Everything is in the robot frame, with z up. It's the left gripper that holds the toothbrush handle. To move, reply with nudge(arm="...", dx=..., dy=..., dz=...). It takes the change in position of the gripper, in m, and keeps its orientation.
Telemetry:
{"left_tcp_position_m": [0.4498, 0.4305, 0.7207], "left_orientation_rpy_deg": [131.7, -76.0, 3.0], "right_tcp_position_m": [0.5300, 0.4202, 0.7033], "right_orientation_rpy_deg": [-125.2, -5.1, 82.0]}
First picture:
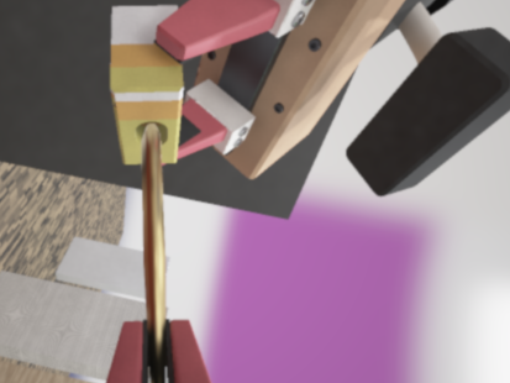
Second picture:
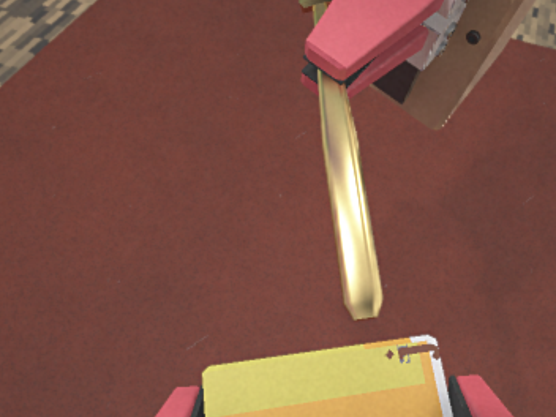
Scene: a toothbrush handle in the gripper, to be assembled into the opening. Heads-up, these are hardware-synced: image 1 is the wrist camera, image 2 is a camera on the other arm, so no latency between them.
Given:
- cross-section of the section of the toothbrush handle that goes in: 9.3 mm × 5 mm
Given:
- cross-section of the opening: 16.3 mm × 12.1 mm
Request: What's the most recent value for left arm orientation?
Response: [131.7, -76.0, 3.0]
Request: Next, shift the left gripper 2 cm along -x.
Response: nudge(arm="left", dx=-0.0200, dy=0.0000, dz=0.0000)
